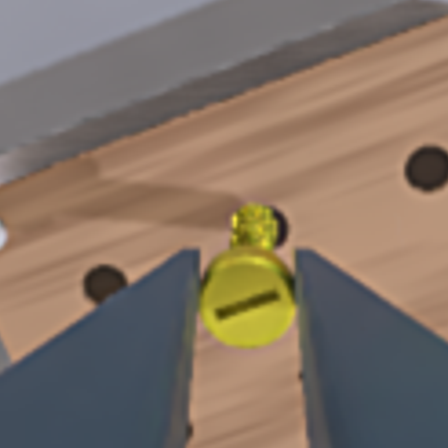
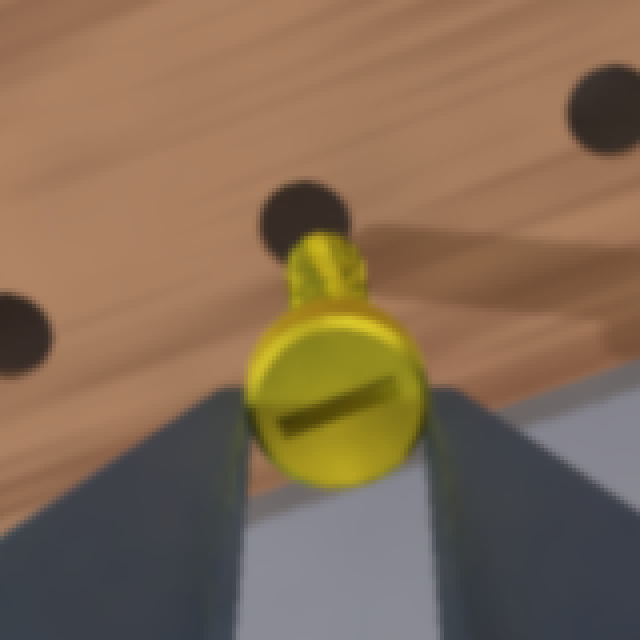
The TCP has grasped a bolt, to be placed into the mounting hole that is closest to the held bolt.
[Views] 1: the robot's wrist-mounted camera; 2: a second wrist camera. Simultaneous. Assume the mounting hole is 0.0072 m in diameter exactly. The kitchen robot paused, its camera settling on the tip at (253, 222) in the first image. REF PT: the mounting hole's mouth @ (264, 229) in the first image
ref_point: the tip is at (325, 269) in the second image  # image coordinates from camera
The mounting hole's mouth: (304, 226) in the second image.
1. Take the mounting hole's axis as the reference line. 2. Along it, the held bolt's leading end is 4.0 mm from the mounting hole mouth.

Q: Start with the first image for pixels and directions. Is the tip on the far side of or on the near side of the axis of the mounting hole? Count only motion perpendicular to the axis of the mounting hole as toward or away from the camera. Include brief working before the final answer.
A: The first image: tip at (253, 222), mounting hole at (264, 229)
The second image: tip at (325, 269), mounting hole at (304, 226)
Let g be the gap along the axis, d the offset away from the first image's camera, and s the offset to the right in the first image
s ≈ -1.5 mm
In the first image it looks -1.0 mm out along the axis: 0.31 g + 0.95 d + 0.01 s = -1.0
In the second image it looks 3.1 mm out along the axis: 0.25 g - 0.96 d + 0.09 s = 3.1
Solving: g = 4.0 mm, d = -2.3 mm
Answer: near side
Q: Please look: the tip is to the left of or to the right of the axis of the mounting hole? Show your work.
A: Tip at (253, 222), mounting hole at (264, 229)
Gap along the axis ≈ 4.0 mm
Pushed straight in, it lands at (253, 214)
Its miss has a component of 10.4 px left
Scale that way ≈ 6.98 px/mm
Offset = 10.4 / 6.98 = 1.5 mm
Answer: left
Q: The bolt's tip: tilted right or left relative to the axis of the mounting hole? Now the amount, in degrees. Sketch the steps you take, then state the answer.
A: Tip at (253, 222)
30 mm back along its center line: (246, 302)
If it were straight, that would be at (255, 302)
The difference has a component of 8.5 px left
At about 8.68 px/mm, that's 8.5 / 8.68 = 1.0 mm
Its rear end leans asin(1.0 / 30) = 2° that way, so its tip points right
Answer: 2 deg right
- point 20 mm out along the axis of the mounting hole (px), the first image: (266, 278)
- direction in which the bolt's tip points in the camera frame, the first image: [0.03, -0.34, 0.94]
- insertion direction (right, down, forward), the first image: [0.00, -0.34, 0.94]
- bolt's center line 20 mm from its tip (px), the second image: (333, 352)
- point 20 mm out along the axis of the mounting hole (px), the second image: (300, 301)
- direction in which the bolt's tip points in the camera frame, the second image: [-0.03, -0.34, 0.94]
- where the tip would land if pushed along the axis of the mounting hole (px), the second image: (325, 255)
